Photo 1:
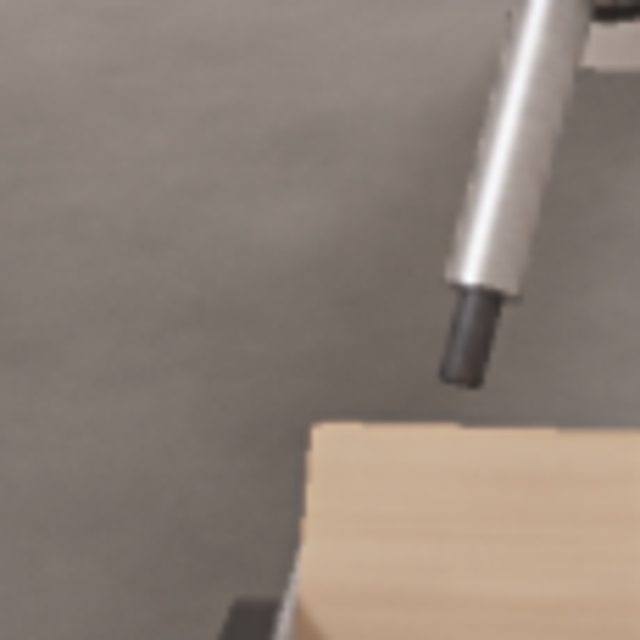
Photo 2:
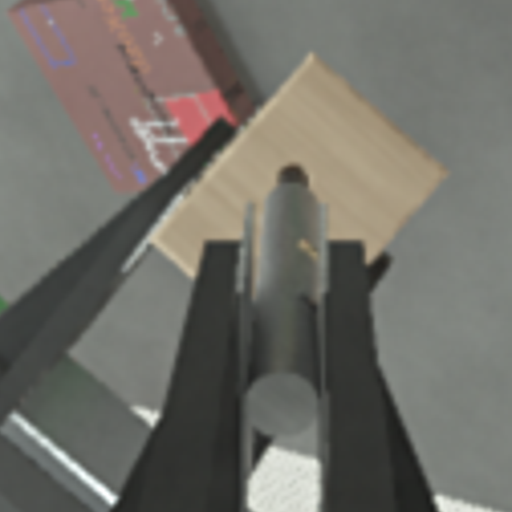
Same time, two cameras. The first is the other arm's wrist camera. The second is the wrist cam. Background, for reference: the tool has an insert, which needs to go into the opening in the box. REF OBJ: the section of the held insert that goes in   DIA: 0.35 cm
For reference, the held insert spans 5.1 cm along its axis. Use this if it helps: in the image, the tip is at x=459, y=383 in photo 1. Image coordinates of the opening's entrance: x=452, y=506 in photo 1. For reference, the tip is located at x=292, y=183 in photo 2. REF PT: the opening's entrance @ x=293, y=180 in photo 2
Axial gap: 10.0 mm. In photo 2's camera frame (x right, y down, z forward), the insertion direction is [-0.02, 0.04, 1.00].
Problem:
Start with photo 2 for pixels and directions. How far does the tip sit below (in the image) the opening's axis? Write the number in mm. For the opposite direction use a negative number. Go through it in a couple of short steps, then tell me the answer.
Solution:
Tip at x=292, y=183, opening at x=293, y=180
Gap along the axis ≈ 10.0 mm
Pushed straight in, it lands at x=293, y=179
Its miss has a component of 0.3 px up in the image
Scale that way ≈ 8.06 px/mm
Offset = 0.3 / 8.06 = 0.0 mm
So: 0.0

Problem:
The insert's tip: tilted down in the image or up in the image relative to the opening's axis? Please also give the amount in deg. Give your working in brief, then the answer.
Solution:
Tip at x=292, y=183
50 mm back along its center line: x=282, y=401
If it were straight, that would be at x=288, y=212
The difference has a component of 193.6 px down in the image
At about 11.78 px/mm, that's 193.6 / 11.78 = 16.4 mm
Its rear end leans asin(16.4 / 50) = 19° that way, so its tip points up in the image
So: up, 19°

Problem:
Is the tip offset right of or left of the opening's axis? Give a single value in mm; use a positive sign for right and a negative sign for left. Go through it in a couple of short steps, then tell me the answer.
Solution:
Tip at x=292, y=183, opening at x=293, y=180
Gap along the axis ≈ 10.0 mm
Pushed straight in, it lands at x=293, y=179
Its miss has a component of 0.3 px right
Scale that way ≈ 8.04 px/mm
Offset = 0.3 / 8.04 = 0.0 mm
So: 0.0
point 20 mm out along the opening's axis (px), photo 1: x=465, y=267
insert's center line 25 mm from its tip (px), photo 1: x=536, y=78
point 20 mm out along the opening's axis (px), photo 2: x=291, y=188
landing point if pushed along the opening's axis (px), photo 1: x=452, y=506

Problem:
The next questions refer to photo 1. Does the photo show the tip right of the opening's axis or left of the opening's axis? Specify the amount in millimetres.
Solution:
0.0 mm
